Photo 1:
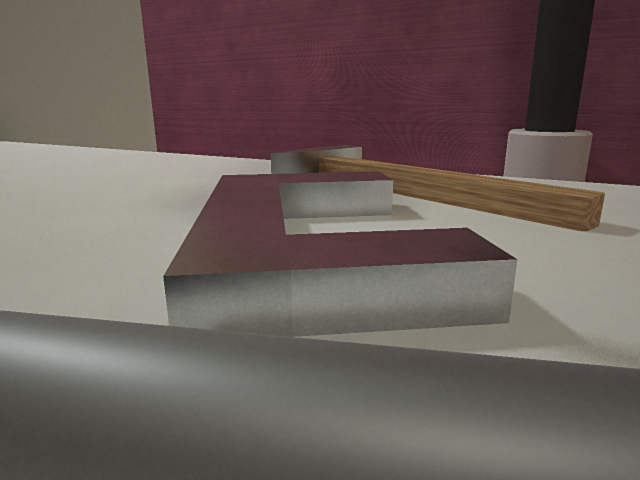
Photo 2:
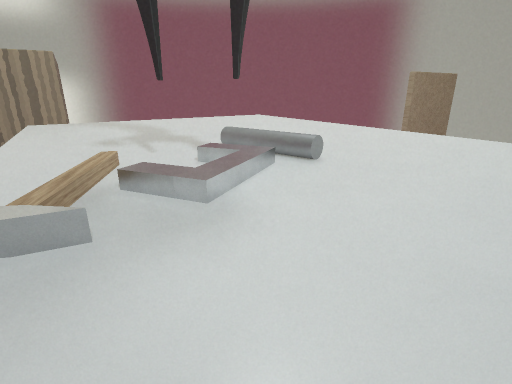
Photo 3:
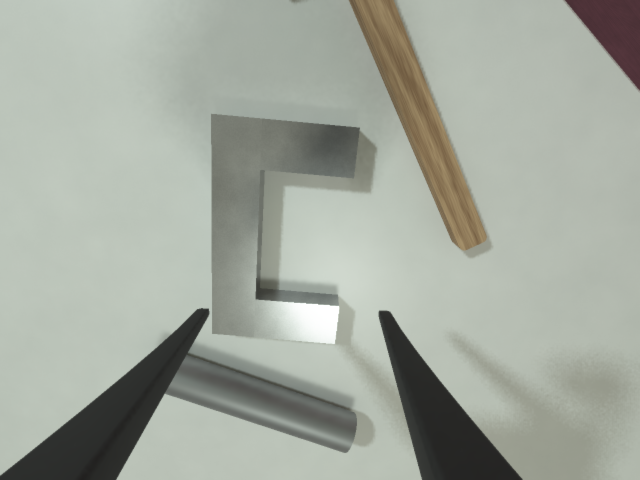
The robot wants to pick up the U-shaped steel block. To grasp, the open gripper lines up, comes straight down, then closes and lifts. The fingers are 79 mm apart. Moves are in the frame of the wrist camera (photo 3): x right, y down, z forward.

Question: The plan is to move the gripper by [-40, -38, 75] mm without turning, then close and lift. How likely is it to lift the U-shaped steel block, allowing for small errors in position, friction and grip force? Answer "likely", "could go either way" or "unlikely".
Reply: could go either way

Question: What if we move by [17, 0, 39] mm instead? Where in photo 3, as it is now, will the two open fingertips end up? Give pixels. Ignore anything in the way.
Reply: [259, 297] and [396, 299]

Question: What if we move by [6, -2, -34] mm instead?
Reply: [197, 324] and [411, 327]
